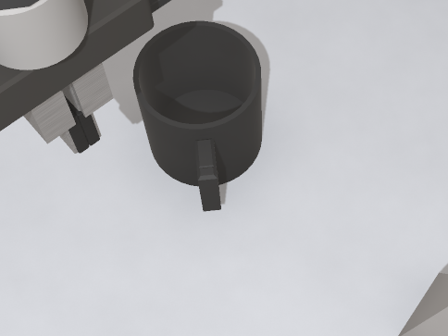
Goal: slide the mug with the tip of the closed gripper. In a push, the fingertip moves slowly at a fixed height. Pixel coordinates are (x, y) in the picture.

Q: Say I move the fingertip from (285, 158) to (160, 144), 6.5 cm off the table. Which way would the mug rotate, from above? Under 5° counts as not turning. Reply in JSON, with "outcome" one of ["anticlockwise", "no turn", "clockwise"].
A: {"outcome": "clockwise"}
